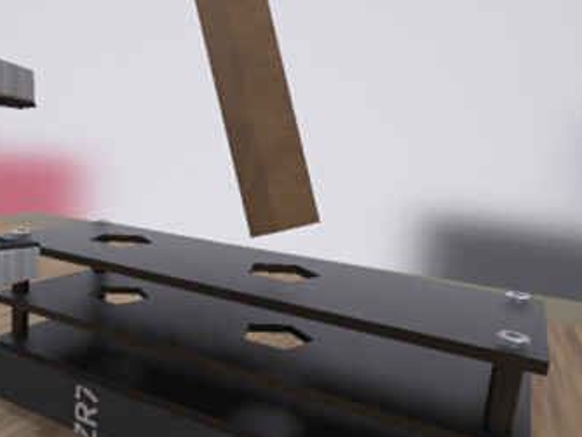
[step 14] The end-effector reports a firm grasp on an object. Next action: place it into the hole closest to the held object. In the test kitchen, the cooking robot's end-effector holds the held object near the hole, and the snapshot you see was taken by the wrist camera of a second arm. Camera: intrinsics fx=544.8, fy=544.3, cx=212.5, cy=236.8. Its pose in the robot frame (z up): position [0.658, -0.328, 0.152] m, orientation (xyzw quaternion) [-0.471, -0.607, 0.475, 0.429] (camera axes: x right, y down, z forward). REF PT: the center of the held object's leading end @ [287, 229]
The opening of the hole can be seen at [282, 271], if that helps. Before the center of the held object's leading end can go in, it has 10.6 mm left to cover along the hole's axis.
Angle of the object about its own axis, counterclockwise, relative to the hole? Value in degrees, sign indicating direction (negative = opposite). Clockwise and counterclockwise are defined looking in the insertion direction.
-24.3
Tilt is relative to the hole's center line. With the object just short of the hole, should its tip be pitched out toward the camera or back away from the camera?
Back away from the camera
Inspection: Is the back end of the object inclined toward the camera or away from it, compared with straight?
The back end is inclined 7.8° away from the camera.
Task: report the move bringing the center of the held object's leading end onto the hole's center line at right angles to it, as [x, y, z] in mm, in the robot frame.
[-0.2, -0.1, 0.0]
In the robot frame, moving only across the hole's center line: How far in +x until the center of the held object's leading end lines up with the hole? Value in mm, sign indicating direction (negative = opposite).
-0.2
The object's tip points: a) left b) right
b
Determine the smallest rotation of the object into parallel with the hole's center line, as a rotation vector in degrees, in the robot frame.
[-19, 7, 0]
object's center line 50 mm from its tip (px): [240, 31]
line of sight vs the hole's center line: 76.7°
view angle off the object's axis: 88.9°
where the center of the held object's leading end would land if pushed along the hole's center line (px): [282, 271]
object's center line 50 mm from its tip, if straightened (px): [308, 15]
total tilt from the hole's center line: 20.2°
